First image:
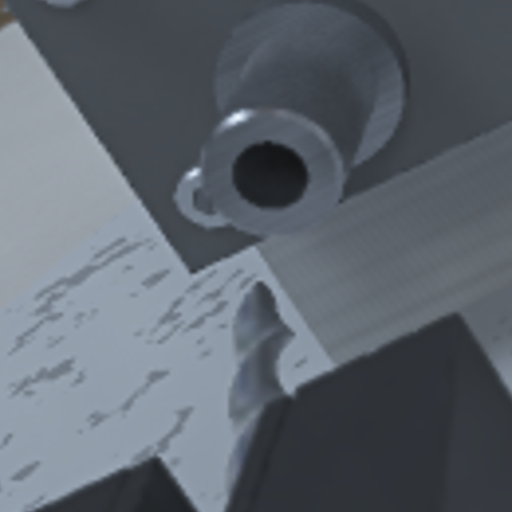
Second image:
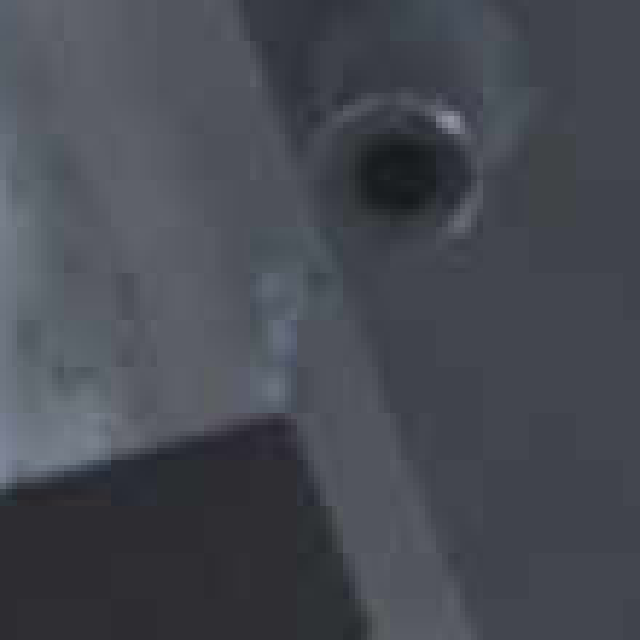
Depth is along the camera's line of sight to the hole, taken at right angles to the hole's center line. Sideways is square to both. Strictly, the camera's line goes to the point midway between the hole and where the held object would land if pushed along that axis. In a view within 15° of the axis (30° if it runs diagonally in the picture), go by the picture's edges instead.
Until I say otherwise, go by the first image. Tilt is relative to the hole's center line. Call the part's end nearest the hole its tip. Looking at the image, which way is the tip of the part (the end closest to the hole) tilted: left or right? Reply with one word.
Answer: left

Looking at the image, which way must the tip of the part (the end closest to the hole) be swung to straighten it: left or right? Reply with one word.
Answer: right

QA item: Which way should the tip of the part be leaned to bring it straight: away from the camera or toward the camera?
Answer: The tip should be leaned 8.9° toward the camera.

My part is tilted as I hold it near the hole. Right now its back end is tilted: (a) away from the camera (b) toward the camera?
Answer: b

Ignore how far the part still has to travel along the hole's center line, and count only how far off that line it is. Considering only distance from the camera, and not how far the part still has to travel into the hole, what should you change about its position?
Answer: Move it closer to the camera

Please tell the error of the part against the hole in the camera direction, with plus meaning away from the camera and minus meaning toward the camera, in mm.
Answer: +2.7 mm

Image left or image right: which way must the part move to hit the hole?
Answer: Image left

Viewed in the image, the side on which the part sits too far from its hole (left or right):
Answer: Right
